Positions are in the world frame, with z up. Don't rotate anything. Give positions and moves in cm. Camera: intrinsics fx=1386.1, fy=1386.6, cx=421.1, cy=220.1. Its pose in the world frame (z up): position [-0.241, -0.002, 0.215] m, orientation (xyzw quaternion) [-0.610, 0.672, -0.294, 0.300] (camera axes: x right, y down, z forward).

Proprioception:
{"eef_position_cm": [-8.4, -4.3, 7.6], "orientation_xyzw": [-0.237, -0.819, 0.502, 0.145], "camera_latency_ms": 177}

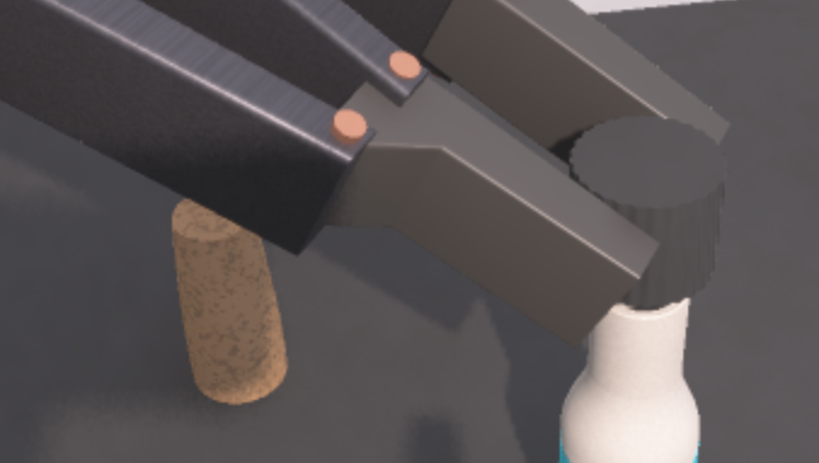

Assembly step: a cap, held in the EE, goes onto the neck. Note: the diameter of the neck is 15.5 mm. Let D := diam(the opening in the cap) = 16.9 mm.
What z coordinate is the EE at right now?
7.6 cm
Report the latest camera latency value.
177 ms
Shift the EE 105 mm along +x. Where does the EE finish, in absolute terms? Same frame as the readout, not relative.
[2.1, -4.3, 7.6]
